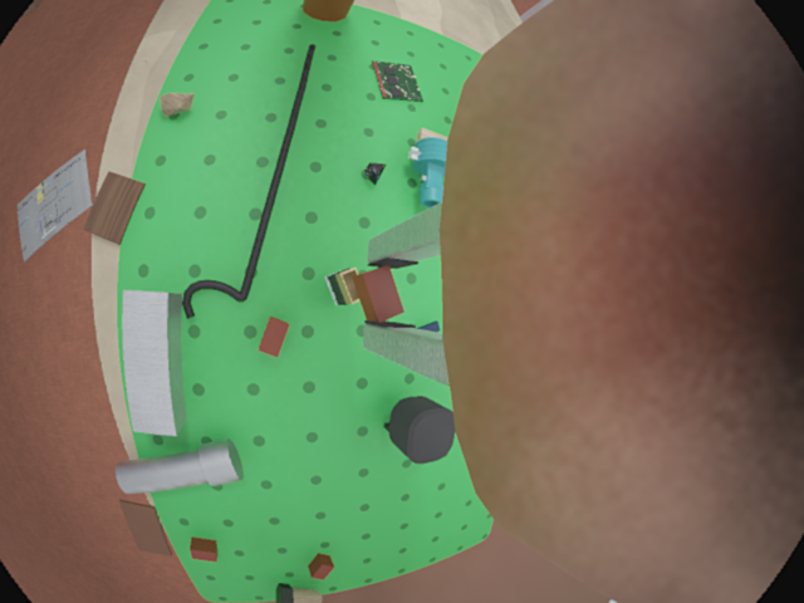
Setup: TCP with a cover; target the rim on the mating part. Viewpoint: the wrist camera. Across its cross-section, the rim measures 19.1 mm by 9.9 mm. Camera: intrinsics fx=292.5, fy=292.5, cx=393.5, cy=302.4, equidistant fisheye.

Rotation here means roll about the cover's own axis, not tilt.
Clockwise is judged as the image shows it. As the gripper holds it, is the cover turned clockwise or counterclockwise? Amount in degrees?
counterclockwise, 23°
